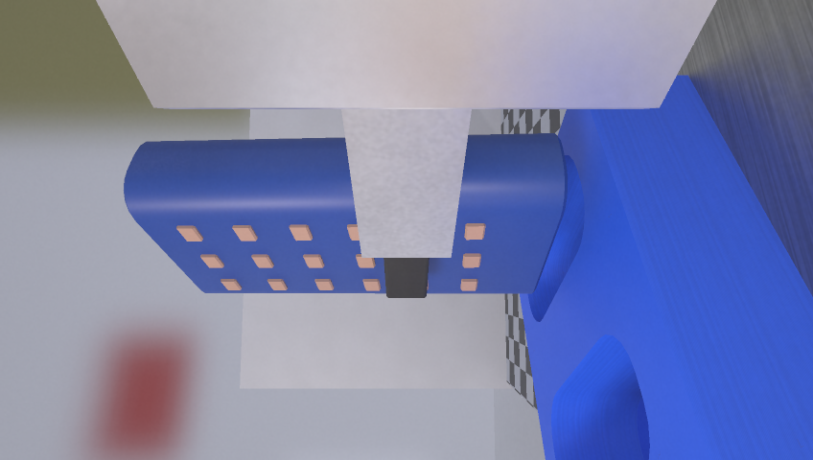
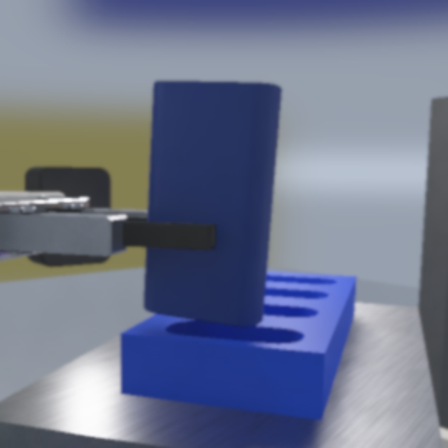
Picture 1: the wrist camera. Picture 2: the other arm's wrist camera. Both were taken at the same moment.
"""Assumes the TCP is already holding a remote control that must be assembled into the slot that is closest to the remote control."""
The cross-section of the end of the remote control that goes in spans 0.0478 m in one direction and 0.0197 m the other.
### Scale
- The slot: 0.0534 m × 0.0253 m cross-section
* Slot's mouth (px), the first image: x=549, y=246
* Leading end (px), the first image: x=543, y=222
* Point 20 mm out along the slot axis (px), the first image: x=472, y=246
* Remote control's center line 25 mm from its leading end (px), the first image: x=435, y=223
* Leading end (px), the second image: x=202, y=314
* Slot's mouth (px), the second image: x=233, y=331
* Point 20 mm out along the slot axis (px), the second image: x=234, y=280
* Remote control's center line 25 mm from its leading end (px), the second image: x=206, y=251
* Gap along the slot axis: 5 mm
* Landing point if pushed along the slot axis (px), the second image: x=201, y=327
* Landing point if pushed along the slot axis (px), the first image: x=564, y=222

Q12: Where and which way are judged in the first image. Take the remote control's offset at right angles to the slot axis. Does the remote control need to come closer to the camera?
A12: No.

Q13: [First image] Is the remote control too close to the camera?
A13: Yes.

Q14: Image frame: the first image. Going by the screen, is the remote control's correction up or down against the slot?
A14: The correction is down on the screen.

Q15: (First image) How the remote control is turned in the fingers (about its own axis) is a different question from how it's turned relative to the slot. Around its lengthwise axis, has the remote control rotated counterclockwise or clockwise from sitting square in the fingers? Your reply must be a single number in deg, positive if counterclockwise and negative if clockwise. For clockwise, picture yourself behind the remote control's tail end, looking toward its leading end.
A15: -3

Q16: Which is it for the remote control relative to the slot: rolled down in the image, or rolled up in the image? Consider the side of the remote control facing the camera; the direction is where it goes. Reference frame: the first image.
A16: Down

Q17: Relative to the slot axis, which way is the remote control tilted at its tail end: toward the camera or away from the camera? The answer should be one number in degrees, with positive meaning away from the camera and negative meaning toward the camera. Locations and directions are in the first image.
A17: 4

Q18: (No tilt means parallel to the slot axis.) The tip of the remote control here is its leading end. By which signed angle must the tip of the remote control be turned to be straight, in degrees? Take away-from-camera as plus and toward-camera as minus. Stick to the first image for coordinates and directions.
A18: +4°

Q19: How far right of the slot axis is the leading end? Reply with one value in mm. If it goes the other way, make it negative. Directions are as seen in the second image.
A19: -12

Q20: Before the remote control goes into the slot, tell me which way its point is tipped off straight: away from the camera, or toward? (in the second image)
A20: Away

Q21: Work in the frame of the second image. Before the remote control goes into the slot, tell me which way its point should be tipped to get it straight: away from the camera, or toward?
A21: Toward
